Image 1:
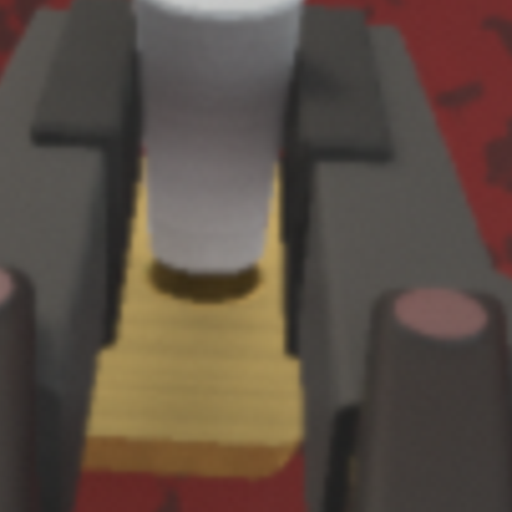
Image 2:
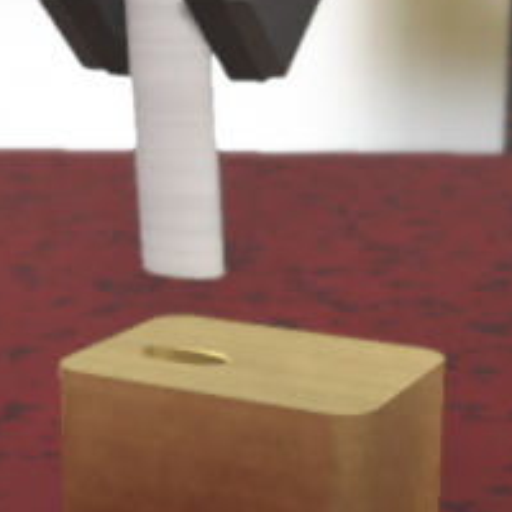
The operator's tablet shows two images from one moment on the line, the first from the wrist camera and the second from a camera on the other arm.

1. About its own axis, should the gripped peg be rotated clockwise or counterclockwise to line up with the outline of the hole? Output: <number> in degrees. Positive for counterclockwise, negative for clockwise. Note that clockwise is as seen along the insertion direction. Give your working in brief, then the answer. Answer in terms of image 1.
Across its bottom, its midline runs from (154, 247) to (258, 252)
Matched to the hole, that would run from (154, 247) to (258, 252)
So it's rolled about 0°
Final answer: 0
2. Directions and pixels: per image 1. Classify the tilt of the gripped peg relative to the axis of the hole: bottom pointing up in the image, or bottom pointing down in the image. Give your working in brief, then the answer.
Bottom at (206, 249)
30 mm back along its center line: (212, 122)
If it were straight, that would be at (210, 162)
The difference has a component of 39.9 px up in the image
At about 11.76 px/mm, that's 39.9 / 11.76 = 3.4 mm
Its top leans asin(3.4 / 30) = 7° that way, so its bottom points down in the image
Final answer: down
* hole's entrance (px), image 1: (204, 275)
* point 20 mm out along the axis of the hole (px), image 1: (207, 229)
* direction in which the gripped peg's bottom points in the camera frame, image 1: [0.04, 0.33, 0.94]
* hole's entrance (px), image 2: (183, 355)
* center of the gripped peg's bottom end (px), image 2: (183, 272)
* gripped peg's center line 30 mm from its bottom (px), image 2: (169, 38)
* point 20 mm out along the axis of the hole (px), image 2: (183, 203)
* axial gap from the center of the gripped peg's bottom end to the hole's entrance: 11.1 mm
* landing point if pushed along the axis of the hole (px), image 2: (183, 355)
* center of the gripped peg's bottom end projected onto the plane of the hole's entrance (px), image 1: (205, 273)
